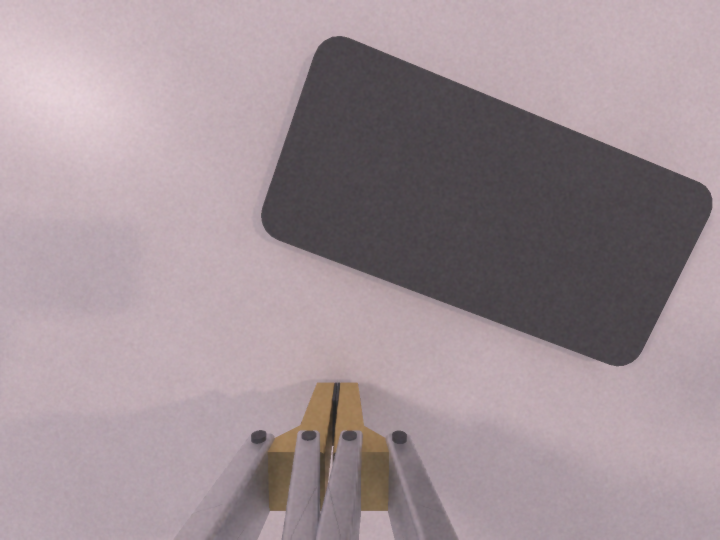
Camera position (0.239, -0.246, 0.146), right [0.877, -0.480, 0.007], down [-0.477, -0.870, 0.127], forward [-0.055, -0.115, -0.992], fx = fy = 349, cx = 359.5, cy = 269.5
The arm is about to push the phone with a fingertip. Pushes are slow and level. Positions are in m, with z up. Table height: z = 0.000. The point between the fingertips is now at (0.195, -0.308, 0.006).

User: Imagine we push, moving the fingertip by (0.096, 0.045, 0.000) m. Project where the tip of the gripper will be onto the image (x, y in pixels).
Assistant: (493, 199)

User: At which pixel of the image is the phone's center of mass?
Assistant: (482, 211)

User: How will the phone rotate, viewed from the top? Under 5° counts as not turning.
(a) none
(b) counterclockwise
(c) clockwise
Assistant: a

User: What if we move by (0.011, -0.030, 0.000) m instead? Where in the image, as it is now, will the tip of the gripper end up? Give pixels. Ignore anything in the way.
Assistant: (392, 448)

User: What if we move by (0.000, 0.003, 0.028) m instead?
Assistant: (328, 438)
